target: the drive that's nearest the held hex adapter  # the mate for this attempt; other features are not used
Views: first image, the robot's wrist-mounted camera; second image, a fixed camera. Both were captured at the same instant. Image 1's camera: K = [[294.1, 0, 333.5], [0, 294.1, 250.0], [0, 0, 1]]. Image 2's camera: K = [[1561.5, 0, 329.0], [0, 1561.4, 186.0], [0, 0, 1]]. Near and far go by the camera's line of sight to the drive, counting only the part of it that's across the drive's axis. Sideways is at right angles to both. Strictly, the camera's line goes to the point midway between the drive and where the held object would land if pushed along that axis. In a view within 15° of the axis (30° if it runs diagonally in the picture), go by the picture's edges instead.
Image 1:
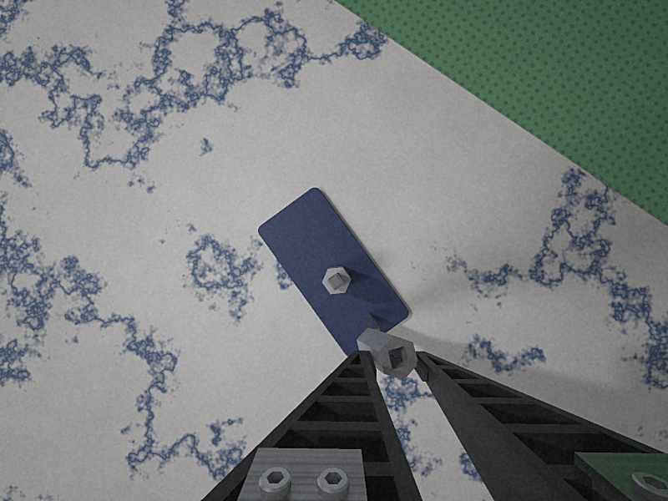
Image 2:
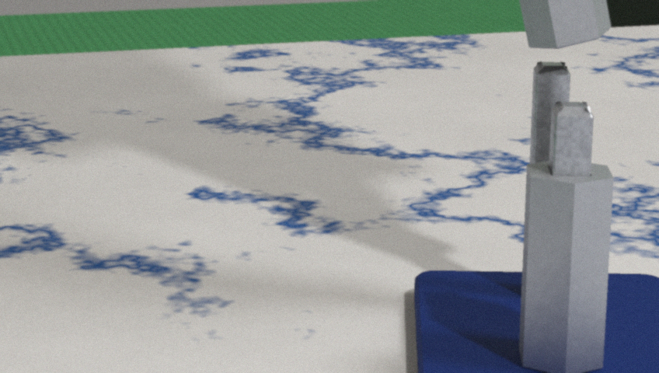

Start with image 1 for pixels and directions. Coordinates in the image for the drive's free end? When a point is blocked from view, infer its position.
(376, 337)
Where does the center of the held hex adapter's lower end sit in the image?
(371, 343)
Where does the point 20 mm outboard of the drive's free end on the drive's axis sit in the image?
(381, 350)
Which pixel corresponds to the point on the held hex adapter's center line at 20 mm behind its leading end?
(385, 351)
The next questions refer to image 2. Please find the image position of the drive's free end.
(552, 63)
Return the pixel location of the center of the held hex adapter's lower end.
(570, 38)
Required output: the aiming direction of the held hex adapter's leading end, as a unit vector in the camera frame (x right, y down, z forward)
[0.22, 0.94, 0.25]
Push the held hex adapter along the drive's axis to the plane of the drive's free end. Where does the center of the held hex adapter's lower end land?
(568, 64)
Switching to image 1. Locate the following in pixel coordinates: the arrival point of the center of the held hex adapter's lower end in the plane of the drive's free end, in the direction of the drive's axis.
(370, 341)
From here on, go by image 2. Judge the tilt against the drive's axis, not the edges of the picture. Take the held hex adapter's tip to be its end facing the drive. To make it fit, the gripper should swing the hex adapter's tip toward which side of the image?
Left
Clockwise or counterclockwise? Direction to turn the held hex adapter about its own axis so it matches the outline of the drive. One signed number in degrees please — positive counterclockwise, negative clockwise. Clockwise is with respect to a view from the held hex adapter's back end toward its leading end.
+24
